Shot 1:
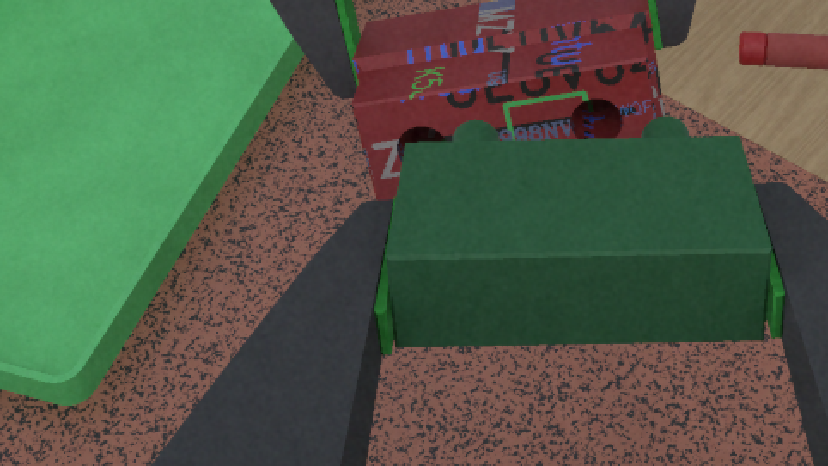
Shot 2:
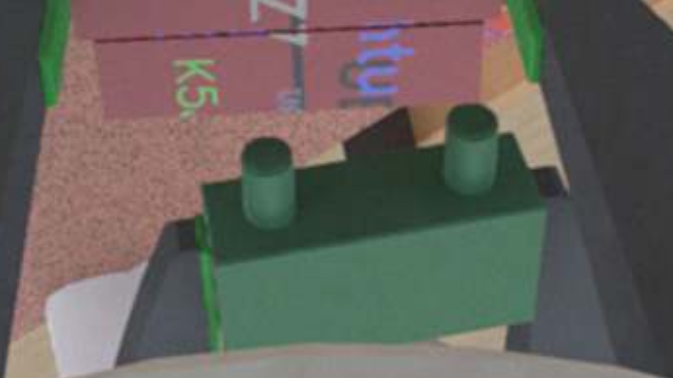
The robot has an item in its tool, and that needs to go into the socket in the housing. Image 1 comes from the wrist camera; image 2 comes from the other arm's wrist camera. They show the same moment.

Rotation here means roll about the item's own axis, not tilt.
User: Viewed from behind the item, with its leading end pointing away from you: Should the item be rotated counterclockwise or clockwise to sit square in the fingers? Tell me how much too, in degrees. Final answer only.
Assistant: counterclockwise, 1.7°

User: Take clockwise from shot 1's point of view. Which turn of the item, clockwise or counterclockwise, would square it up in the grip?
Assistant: counterclockwise

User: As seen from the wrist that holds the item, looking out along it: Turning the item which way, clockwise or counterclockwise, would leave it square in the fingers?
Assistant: counterclockwise
